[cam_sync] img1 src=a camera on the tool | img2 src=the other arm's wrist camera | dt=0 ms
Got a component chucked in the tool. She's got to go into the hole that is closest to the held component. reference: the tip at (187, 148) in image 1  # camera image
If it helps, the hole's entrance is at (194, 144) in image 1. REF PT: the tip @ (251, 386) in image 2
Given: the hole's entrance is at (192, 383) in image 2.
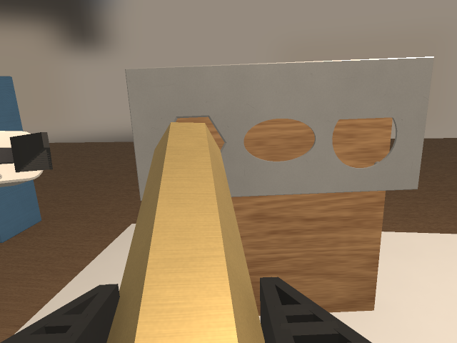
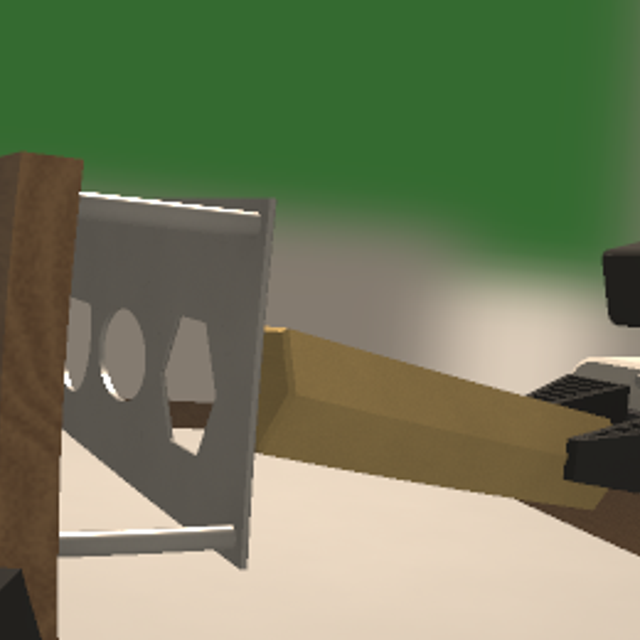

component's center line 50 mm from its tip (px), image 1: (187, 198)
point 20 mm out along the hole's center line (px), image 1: (191, 150)
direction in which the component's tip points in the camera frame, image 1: [-0.11, -0.44, 0.89]
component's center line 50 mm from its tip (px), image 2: (407, 423)
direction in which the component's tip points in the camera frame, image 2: [-0.69, -0.28, -0.67]
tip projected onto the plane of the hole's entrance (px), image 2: (196, 385)
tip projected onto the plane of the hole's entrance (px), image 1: (190, 144)
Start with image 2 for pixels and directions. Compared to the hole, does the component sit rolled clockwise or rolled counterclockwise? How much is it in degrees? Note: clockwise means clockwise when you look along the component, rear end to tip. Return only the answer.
clockwise, 5°
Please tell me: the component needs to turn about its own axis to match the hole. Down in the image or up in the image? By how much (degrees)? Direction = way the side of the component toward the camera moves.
down, 5°
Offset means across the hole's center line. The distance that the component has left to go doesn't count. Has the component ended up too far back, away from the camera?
No
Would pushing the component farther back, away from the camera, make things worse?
No
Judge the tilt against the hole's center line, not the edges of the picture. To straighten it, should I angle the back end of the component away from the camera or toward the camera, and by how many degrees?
Toward the camera, 7 degrees
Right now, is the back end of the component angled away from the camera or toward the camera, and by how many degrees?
Away from the camera, 7 degrees
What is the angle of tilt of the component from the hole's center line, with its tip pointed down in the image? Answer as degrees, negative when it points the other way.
-11
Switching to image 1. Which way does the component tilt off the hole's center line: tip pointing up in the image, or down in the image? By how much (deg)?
up, 12°
